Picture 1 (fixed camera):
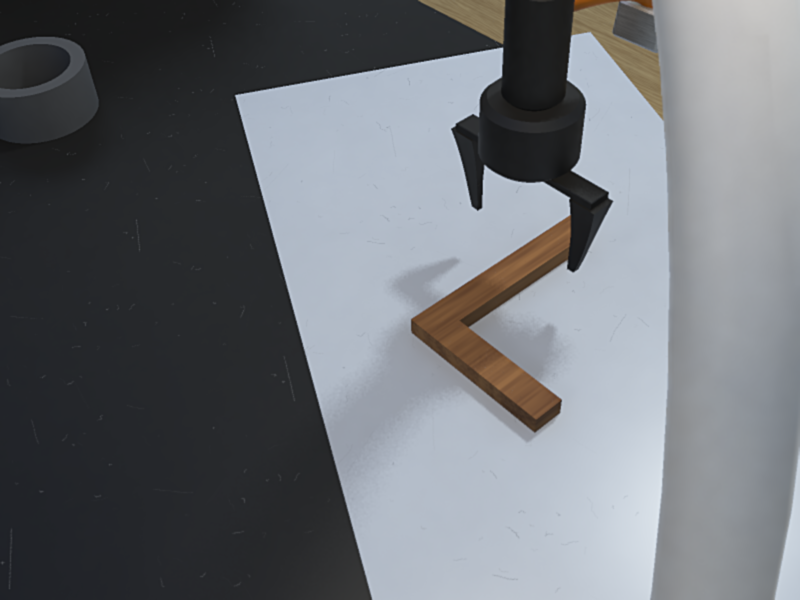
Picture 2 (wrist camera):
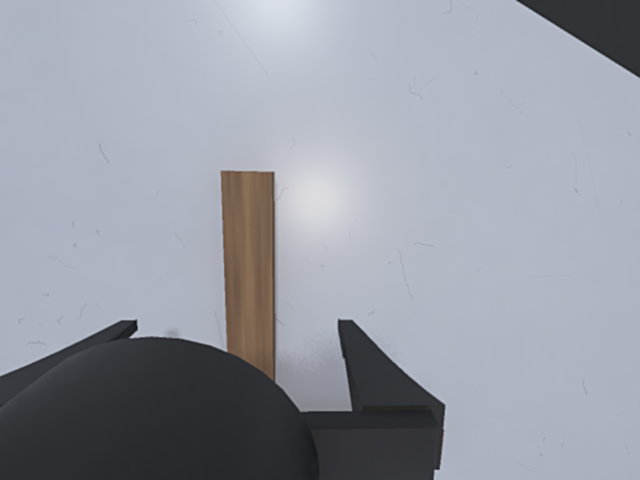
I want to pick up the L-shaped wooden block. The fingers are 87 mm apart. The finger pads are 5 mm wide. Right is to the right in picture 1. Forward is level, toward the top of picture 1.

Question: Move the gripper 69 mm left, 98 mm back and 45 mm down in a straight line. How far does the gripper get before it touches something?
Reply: About 81 mm
